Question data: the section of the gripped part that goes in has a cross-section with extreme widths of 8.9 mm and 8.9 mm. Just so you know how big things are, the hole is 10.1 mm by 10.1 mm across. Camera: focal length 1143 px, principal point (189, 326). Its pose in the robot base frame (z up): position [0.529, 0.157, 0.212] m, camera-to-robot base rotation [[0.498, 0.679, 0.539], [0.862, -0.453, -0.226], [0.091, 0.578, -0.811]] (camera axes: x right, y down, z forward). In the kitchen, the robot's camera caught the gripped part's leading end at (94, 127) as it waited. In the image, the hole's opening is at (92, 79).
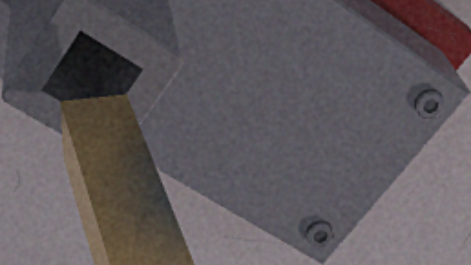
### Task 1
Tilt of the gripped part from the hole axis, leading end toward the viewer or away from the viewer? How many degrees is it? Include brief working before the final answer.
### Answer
Leading end at (94, 127)
20 mm back along its center line: (123, 212)
If it were straight, that would be at (98, 200)
The difference has a component of 13.9 px away from the viewer
At about 7.34 px/mm, that's 13.9 / 7.34 = 1.9 mm
Its rear end leans asin(1.9 / 20) = 5° that way, so its leading end points toward the viewer
=> 5° toward

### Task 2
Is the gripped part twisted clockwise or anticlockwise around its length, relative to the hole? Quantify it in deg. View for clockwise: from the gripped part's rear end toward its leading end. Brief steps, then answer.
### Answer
Across its leading end, its midline runs from (61, 131) to (127, 123)
Matched to the hole, that would run from (66, 113) to (122, 140)
So it's rolled about 35° anticlockwise
=> 35° anticlockwise

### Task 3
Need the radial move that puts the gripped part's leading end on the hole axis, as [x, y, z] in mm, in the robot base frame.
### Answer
[-3.1, 1.8, 0.0]

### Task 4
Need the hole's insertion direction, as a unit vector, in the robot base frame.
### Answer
[0.00, 0.00, -1.00]

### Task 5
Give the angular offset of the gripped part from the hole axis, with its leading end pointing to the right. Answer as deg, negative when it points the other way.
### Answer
-8

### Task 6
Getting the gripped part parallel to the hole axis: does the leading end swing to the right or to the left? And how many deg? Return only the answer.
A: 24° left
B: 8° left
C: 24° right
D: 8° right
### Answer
D

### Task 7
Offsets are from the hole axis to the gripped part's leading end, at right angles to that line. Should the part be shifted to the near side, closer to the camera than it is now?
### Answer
Yes

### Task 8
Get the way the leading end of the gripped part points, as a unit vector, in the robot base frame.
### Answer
[-0.16, -0.08, -0.98]

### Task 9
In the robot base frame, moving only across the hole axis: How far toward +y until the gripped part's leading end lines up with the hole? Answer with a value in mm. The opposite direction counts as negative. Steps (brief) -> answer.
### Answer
Move to the right ≈ 0.0 mm, along [0.50, 0.87, 0.00]
Move away from the viewer ≈ -3.6 mm, along [0.87, -0.50, 0.00]
y: 0.0 × 0.87 + -3.6 × -0.5 = 1.8 mm
=> 1.8
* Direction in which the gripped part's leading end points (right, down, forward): [-0.24, -0.64, 0.73]

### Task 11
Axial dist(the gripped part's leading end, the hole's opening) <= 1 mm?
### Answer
No
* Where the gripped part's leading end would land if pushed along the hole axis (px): (93, 104)
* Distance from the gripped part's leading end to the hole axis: 3.6 mm
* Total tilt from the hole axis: 10°
